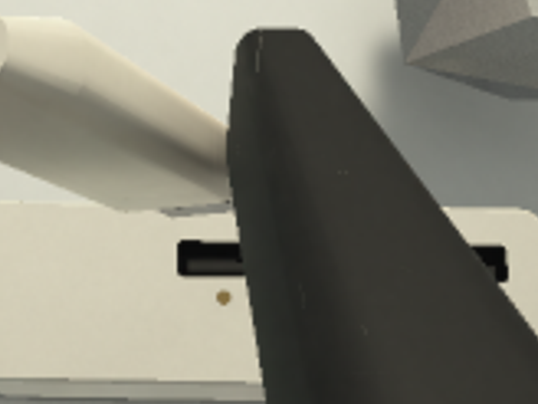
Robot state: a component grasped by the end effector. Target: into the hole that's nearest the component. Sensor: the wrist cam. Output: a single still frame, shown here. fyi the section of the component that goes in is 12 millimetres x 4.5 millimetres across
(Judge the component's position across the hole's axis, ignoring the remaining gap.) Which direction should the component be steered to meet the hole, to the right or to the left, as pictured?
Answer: It should be steered to the right.
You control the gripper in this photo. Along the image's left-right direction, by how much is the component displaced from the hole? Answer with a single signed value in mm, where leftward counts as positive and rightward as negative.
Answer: +4 mm
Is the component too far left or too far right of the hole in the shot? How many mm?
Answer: Left, 4 mm
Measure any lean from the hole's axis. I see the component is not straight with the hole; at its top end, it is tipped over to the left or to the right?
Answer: It is tipped to the left.
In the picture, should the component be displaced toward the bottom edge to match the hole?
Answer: Yes
